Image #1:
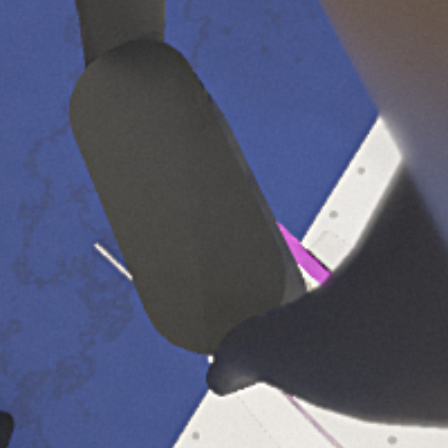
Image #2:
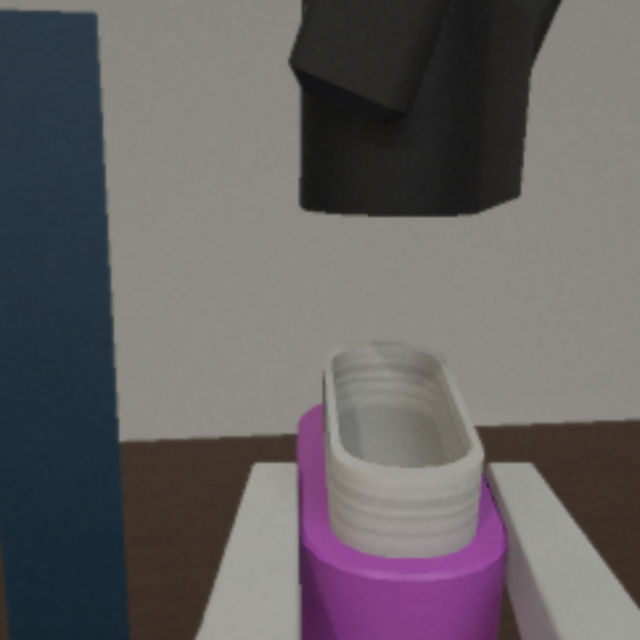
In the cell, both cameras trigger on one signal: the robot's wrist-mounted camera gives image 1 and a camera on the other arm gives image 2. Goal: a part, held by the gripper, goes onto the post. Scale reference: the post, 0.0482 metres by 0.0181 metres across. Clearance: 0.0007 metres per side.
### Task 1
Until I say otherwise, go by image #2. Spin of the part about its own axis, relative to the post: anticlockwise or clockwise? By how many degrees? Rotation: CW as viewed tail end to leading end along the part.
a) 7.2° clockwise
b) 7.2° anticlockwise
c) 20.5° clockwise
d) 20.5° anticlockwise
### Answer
c
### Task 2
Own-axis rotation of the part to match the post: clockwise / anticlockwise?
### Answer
Anticlockwise
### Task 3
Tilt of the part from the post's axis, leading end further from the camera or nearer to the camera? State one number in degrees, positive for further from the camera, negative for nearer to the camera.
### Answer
-7.0
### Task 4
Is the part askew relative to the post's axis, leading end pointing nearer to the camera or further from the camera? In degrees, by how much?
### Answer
7.0° nearer
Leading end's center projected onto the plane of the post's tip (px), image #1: (228, 235)
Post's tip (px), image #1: (257, 287)
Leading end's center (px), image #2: (420, 202)
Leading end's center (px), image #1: (208, 220)
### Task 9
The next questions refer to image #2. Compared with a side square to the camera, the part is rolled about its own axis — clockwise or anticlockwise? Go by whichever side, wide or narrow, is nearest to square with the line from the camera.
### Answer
Clockwise
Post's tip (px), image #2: (394, 398)
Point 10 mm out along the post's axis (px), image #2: (398, 326)
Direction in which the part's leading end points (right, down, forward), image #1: [0.33, 0.21, 0.92]
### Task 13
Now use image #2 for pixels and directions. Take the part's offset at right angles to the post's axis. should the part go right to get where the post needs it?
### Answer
no
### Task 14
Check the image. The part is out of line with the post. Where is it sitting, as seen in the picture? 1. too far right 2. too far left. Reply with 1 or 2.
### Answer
1
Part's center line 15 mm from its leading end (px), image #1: (184, 200)
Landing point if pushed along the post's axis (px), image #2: (411, 368)
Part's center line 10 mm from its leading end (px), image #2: (425, 122)
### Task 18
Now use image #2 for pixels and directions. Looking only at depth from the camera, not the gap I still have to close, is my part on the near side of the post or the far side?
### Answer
It's on the far side.
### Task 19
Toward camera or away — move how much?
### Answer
12.1 mm toward the camera.
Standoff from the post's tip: 23.4 mm
